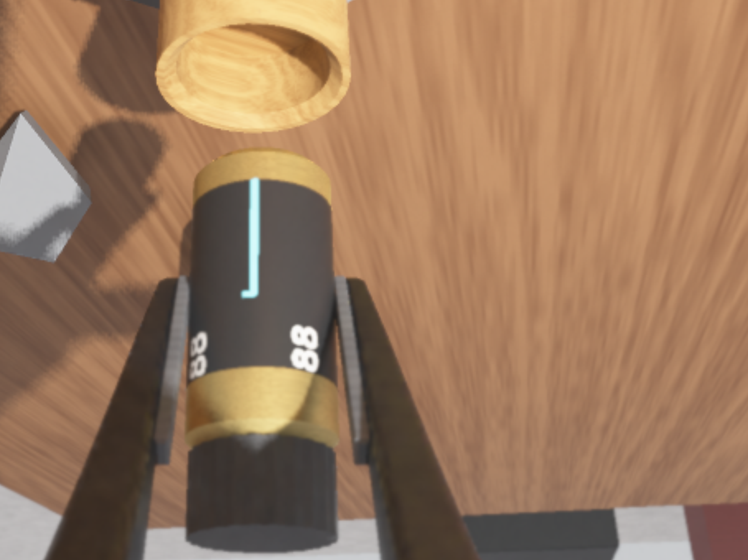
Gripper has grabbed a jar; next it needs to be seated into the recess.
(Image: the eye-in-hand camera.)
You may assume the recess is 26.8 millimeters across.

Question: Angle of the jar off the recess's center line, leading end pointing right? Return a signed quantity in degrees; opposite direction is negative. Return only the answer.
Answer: 0.0
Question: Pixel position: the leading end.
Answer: (262, 176)
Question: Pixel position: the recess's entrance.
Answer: (253, 80)
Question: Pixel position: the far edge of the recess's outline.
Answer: (253, 122)
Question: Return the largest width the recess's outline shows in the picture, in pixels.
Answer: 155
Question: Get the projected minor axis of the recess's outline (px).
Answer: 91
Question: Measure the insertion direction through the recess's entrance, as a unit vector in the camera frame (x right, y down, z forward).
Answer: [0.00, -0.89, 0.45]
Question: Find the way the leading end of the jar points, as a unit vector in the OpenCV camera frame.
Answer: [0.00, -0.89, 0.45]
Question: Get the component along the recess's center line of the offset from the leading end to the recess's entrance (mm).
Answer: 18.9
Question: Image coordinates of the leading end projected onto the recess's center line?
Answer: (252, 174)
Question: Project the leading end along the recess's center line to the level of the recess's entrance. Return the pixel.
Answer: (262, 82)
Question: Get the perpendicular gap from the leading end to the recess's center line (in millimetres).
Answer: 1.6
